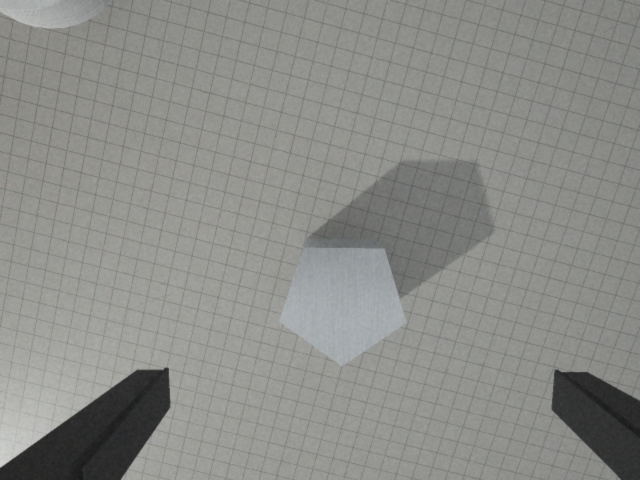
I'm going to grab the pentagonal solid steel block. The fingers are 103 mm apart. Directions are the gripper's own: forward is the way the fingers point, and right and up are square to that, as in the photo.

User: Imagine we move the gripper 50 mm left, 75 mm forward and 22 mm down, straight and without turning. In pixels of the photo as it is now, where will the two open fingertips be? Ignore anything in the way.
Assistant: (121, 353) and (348, 354)

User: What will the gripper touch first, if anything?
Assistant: Nothing

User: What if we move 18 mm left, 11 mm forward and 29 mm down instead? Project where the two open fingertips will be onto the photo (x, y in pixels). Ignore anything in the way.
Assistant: (127, 460) and (465, 463)
